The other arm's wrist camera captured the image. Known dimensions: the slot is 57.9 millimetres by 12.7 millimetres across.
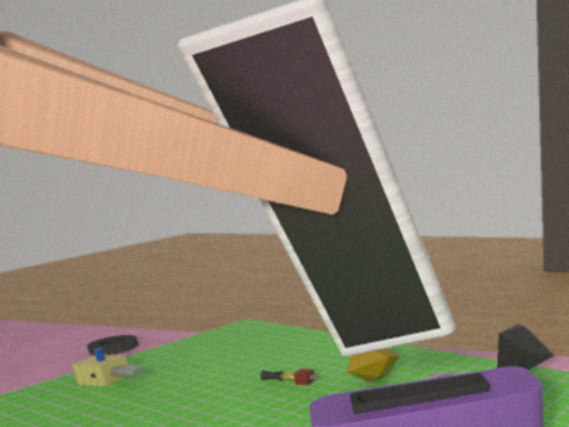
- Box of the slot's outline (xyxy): [355, 374, 484, 403]

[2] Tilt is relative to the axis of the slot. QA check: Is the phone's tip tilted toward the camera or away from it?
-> The tip is tilted 11° away from the camera.
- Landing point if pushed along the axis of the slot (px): (404, 390)

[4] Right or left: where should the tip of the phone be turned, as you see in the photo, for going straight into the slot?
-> left

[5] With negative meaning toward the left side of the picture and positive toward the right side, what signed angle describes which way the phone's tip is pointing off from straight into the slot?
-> +16°
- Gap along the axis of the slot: 23.4 mm

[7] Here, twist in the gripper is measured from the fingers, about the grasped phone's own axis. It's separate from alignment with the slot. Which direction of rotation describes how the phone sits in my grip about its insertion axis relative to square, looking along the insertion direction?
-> Clockwise

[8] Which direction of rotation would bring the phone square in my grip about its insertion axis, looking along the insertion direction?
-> Counterclockwise
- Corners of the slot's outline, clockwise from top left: (355, 393), (477, 374), (484, 383), (358, 403)
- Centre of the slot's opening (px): (420, 388)

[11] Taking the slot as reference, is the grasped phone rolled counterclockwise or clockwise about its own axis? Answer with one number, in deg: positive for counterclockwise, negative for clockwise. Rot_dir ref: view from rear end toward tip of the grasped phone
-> -25

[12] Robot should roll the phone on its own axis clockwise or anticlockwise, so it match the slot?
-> anticlockwise
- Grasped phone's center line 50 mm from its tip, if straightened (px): (386, 228)

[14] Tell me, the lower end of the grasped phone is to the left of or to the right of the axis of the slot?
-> Left

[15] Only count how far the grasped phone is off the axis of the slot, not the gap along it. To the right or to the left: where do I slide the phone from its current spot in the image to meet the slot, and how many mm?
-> To the right, 7.3 mm
